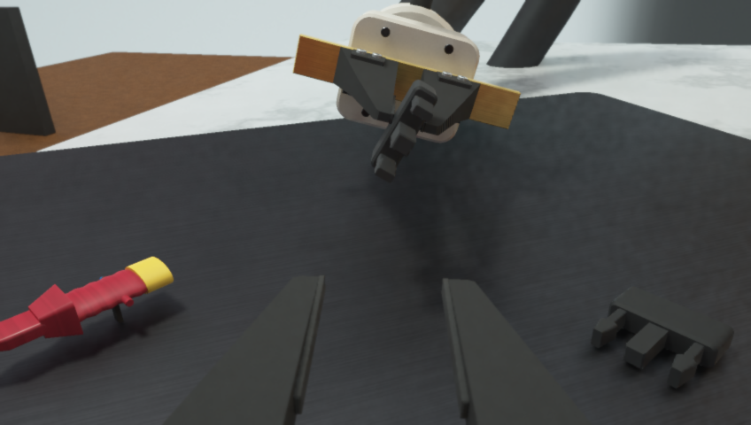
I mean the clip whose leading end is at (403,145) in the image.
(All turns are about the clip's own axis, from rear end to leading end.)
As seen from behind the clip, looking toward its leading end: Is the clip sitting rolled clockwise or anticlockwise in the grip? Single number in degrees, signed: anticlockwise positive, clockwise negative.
16

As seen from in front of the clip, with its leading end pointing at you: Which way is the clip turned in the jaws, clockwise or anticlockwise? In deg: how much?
Clockwise, 16°

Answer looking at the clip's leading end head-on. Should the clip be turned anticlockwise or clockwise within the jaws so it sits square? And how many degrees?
Anticlockwise, 16°
